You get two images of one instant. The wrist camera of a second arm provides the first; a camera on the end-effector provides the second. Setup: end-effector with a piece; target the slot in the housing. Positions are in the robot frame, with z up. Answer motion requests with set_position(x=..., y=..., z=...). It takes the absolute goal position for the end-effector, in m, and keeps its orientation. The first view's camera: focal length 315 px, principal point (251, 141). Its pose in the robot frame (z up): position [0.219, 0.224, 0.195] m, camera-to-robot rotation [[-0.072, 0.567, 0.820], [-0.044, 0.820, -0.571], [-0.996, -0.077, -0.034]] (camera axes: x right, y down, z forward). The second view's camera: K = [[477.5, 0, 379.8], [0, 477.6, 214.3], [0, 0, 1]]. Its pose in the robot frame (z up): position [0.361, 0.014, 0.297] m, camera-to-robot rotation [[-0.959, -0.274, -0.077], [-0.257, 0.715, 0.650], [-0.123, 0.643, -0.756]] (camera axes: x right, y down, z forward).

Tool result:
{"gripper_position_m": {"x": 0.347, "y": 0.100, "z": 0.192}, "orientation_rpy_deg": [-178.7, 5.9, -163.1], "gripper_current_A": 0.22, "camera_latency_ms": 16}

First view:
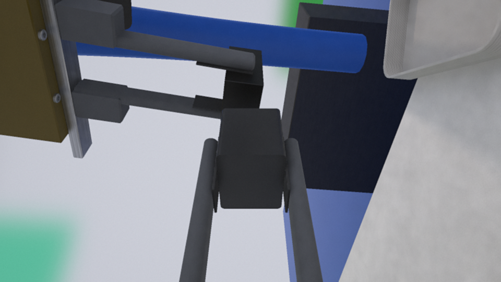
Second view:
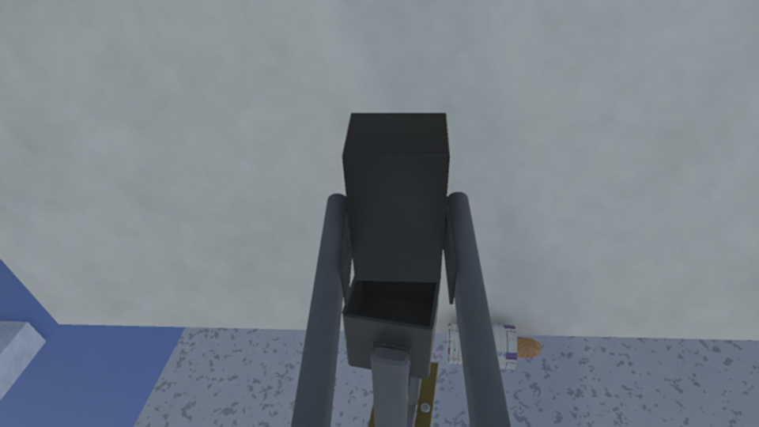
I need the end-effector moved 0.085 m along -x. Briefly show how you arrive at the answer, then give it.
Now at {"x": 0.347, "y": 0.100, "z": 0.192}
Move by {"x": -0.085, "y": 0.000, "z": 0.000}
x: 0.347 - 0.085 = 0.262
y: 0.100 + 0.000 = 0.100
z: 0.192 + 0.000 = 0.192
So: set_position(x=0.262, y=0.100, z=0.192)
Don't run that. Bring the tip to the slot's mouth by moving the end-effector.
set_position(x=0.343, y=0.123, z=0.186)
